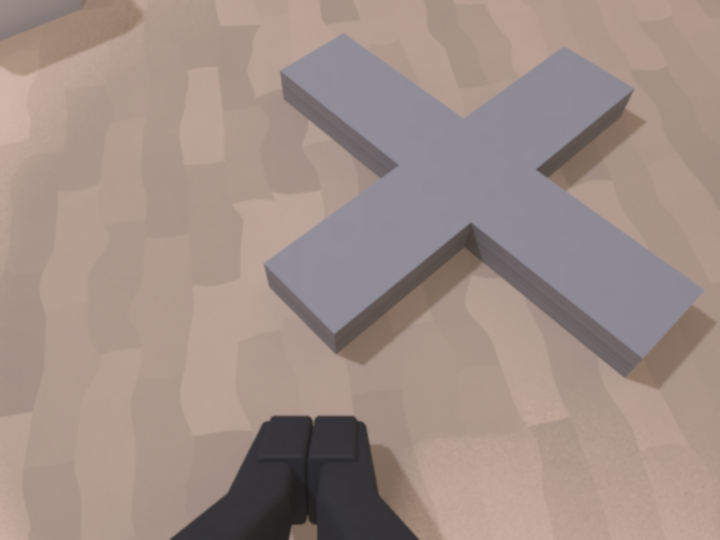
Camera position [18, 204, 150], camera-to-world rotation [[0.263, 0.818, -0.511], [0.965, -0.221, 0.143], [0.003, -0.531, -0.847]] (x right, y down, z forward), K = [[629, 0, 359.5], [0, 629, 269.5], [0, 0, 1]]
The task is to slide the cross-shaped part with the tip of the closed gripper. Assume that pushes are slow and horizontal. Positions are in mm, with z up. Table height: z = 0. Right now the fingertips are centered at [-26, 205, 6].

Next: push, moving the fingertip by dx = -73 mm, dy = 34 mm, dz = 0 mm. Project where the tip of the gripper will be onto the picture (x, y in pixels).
[370, 179]

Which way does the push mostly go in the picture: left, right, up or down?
up

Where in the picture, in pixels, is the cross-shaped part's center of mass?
[464, 181]

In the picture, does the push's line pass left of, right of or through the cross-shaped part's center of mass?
Left of it

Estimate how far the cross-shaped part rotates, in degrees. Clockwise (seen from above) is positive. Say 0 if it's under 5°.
25
